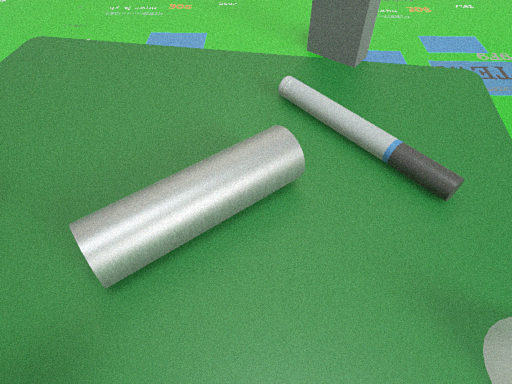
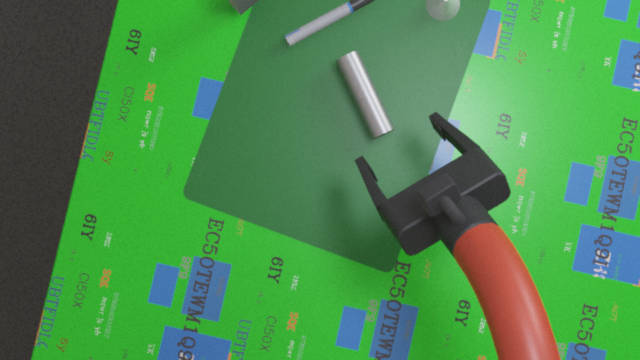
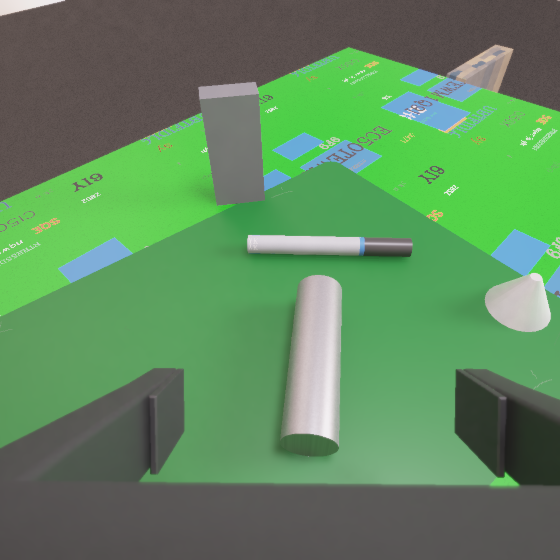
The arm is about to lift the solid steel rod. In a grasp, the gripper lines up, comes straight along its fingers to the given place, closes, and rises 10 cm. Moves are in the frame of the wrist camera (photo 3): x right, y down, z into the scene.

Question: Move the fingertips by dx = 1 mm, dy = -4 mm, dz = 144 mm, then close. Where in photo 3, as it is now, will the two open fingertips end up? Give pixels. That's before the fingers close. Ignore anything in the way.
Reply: [232, 335] and [369, 335]

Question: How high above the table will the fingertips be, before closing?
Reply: 16 mm

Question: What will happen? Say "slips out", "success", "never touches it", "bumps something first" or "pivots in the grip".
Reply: success

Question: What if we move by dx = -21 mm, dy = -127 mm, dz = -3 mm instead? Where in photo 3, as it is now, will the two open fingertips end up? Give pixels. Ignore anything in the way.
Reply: [122, 41] and [396, 36]
